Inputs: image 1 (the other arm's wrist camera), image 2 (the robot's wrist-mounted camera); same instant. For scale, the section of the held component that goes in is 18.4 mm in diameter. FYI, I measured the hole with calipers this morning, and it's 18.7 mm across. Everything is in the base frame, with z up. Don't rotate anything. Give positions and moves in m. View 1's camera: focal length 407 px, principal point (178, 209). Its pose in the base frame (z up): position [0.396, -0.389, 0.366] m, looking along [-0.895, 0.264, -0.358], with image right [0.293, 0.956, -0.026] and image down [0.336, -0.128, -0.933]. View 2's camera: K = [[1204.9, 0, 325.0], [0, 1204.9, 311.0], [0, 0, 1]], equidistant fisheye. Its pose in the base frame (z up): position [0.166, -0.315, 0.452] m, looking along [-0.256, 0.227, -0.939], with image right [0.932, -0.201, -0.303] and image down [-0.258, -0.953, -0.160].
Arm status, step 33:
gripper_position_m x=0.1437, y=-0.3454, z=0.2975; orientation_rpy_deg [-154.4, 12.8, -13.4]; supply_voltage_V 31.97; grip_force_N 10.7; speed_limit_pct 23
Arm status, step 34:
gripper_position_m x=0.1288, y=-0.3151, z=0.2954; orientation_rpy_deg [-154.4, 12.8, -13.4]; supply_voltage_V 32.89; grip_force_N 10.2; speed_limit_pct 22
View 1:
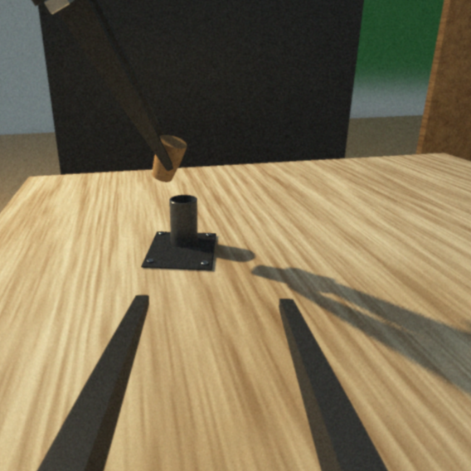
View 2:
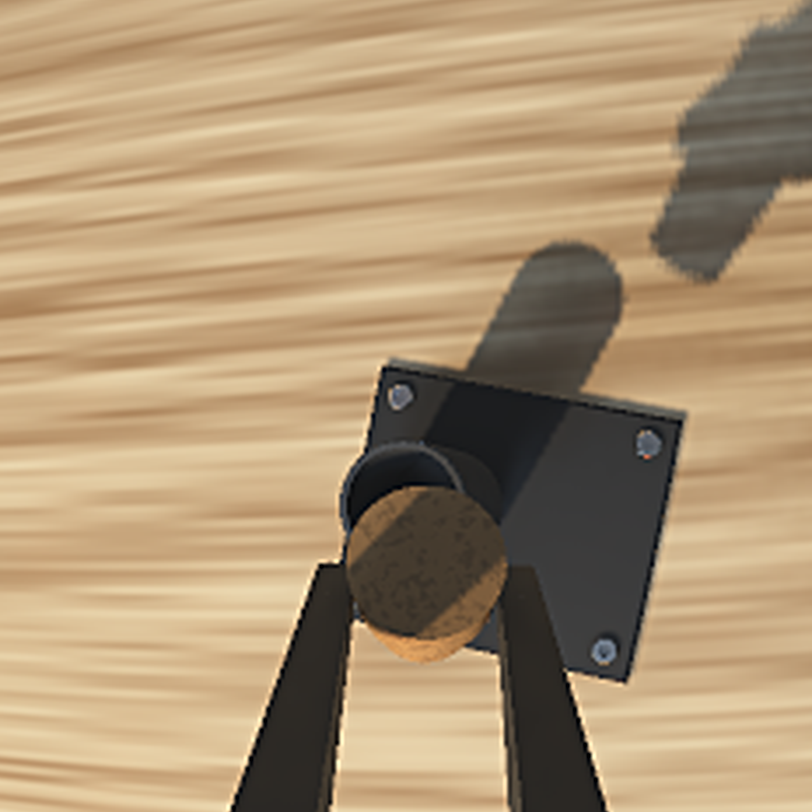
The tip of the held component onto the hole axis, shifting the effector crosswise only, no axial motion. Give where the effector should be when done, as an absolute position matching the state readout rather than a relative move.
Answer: x=0.1237, y=-0.2981, z=0.2954
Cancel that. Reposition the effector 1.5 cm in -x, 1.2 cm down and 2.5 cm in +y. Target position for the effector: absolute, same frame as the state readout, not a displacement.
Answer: x=0.1138, y=-0.2901, z=0.2834
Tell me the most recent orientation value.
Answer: [-154.4, 12.8, -13.4]
